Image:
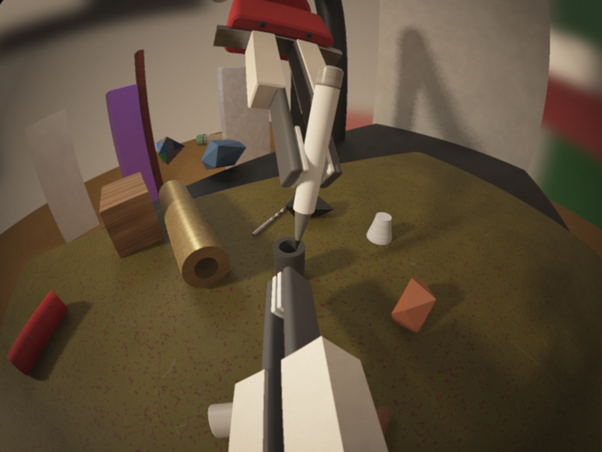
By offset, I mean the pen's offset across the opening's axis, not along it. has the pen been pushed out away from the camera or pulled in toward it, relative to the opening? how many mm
pulled in toward the camera, 8.2 mm

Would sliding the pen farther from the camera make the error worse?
No

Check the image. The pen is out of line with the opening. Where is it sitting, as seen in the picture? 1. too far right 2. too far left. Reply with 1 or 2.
1

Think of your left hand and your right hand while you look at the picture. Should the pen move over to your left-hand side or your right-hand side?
It should move over to the left-hand side.

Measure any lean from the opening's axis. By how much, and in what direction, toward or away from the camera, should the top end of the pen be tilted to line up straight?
4° toward the camera

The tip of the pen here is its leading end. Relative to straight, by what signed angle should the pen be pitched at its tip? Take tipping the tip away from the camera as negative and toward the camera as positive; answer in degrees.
-4°

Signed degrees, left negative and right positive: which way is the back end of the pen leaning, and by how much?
+9°

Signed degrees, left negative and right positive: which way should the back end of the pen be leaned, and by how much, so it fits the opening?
-9°

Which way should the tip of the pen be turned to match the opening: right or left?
Right
